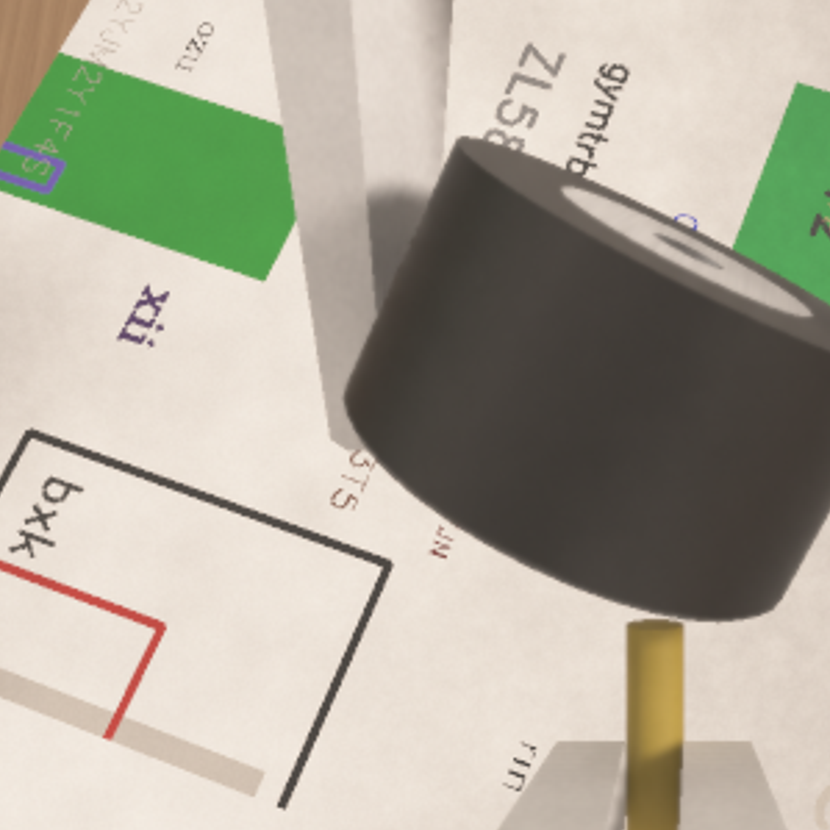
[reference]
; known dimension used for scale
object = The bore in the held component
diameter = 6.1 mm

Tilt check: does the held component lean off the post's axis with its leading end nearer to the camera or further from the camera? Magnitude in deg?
14° further

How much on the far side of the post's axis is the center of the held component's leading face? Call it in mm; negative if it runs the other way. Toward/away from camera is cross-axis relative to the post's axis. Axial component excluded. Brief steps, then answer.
Leading end at (568,490), post at (654,624)
Gap along the axis ≈ 11.1 mm
Pushed straight on, it lands at (568,627)
Its miss has a component of 1.8 px nearer to the camera
Scale that way ≈ 2.38 px/mm
Offset = 1.8 / 2.38 = 0.8 mm
Answer: -0.8

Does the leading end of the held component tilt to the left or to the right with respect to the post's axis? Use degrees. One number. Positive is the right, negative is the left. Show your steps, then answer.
Leading end at (568,490)
20 mm back along its center line: (679,269)
If it were straight, that would be at (567,241)
The difference has a component of 111.0 px to the right
At about 12.74 px/mm, that's 111.0 / 12.74 = 8.7 mm
Its rear end leans asin(8.7 / 20) = 26° that way, so its leading end points to the left
Answer: -26
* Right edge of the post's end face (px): (683,624)
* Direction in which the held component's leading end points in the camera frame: [-0.45, 0.87, 0.21]
